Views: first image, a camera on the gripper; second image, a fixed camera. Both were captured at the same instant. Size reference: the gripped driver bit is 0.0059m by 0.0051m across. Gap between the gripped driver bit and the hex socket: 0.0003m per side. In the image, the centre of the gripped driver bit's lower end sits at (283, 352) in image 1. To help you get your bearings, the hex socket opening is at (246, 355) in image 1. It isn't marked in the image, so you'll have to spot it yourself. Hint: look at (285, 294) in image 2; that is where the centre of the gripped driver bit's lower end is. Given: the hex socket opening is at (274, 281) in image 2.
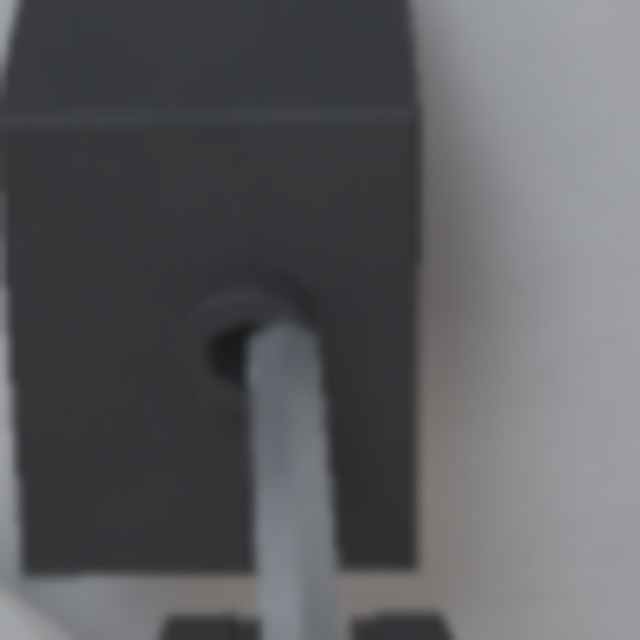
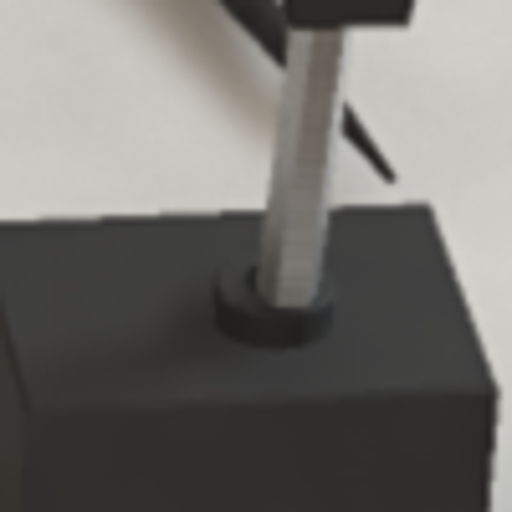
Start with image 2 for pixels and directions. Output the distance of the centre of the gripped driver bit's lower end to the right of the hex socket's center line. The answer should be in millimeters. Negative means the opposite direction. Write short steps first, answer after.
Tip at (285, 294), hex socket at (274, 281)
Gap along the axis ≈ 0.3 mm
Pushed straight in, it lands at (285, 297)
Its miss has a component of 12.3 px right
Scale that way ≈ 10.81 px/mm
Offset = 12.3 / 10.81 = 1.1 mm
Final answer: 1.1
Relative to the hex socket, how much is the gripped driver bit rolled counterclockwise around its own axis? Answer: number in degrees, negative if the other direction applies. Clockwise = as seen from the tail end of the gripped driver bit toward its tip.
-1
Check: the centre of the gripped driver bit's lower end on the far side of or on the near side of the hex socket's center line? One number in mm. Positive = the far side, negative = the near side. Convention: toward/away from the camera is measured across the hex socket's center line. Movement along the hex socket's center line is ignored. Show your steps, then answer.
Image 2: tip at (285, 294), hex socket at (274, 281)
Image 1: tip at (283, 352), hex socket at (246, 355)
Let g be the gap along the axis, d the offset away from image 2's camera, and s the offset to the right in image 2
s ≈ 1.1 mm
In image 2 it looks -1.2 mm out along the axis: 0.85 g + 0.53 d = -1.2
In image 1 it looks 2.8 mm across the axis (right is positive): -0.99 d + 0.17 s = 2.8
Solving: g = 0.2 mm, d = -2.6 mm
Final answer: -2.6
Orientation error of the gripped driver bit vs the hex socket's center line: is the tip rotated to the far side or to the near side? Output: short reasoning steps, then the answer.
If it were straight, the gripped driver bit would be seen about 58° from end-on
It's seen about 56° from end-on
Its tail end leans 58 - 56 = 2° to the near side, so its tip points to the far side
Final answer: far side
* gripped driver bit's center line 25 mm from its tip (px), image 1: (296, 581)
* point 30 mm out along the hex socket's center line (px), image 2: (294, 1)
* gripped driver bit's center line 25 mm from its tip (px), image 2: (317, 67)
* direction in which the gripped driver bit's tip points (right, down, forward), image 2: [-0.12, 0.85, 0.52]
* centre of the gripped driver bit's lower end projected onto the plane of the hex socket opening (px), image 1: (283, 349)
